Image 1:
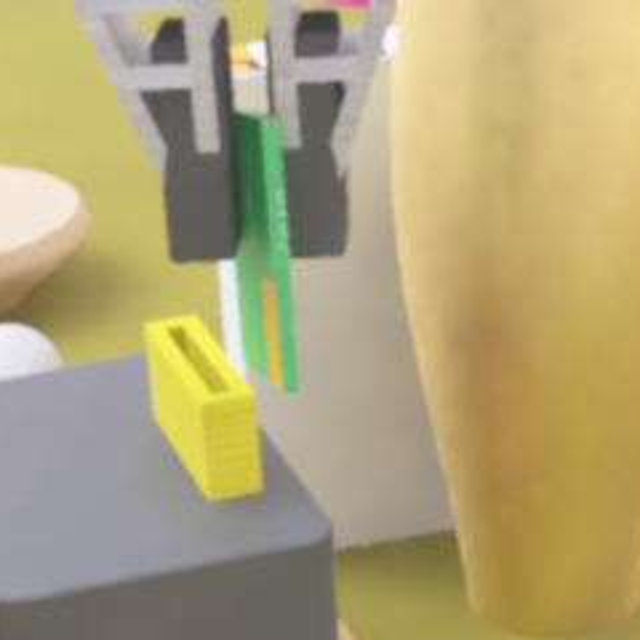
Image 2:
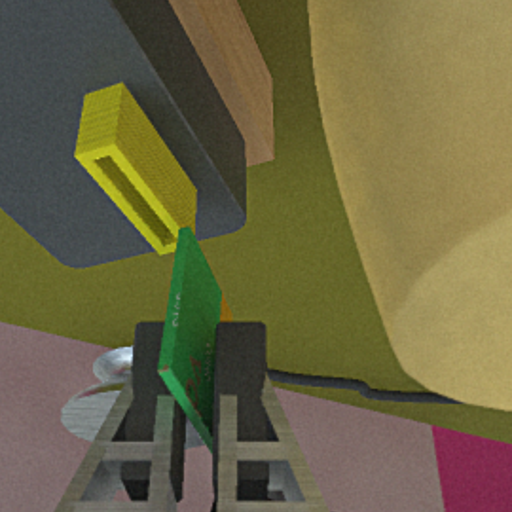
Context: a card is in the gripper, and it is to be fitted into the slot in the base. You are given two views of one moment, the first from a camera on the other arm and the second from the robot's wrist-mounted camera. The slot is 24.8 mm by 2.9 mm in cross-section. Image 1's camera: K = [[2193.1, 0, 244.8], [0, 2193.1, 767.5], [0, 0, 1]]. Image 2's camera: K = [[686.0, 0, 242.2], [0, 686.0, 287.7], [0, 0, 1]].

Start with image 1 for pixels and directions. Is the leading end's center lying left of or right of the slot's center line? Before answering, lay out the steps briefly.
Leading end at [269, 375], slot at [197, 357]
Gap along the axis ≈ 3.8 mm
Pushed straight in, it lands at [271, 403]
Its miss has a component of 69.9 px right
Scale that way ≈ 7.71 px/mm
Offset = 69.9 / 7.71 = 9.1 mm
So: right
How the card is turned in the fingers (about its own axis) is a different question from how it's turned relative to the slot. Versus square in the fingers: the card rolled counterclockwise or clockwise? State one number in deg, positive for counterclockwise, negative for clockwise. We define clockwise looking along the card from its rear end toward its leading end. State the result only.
18
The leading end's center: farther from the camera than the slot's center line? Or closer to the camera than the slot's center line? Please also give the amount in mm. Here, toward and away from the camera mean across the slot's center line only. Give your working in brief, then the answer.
Image 1: leading end at [269, 375], slot at [197, 357]
Image 2: leading end at [207, 273], slot at [139, 205]
Let g be the gap along the axis, d the offset away from image 1's camera, and s the offset to the right in image 1
s ≈ 9.1 mm
In image 1 it looks -3.0 mm out along the axis: 0.92 g + 0.38 d - 0.01 s = -3.0
In image 2 it looks 11.2 mm out along the axis: 0.78 g - 0.59 d - 0.19 s = 11.2
Solving: g = 3.8 mm, d = -16.9 mm
So: 16.9 mm closer
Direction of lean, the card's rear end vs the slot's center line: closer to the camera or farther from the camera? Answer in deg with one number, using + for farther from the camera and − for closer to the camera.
13
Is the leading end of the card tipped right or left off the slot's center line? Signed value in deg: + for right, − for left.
0
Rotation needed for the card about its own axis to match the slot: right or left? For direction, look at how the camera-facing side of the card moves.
right
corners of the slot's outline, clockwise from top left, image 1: [163, 326], [184, 323], [234, 390], [212, 394]
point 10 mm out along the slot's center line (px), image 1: [191, 285]
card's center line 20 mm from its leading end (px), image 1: [256, 213]
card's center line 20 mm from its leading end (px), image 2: [199, 356]
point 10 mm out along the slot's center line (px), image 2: [134, 253]
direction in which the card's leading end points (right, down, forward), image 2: [0.03, -0.71, 0.70]
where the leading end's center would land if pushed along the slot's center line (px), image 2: [207, 257]
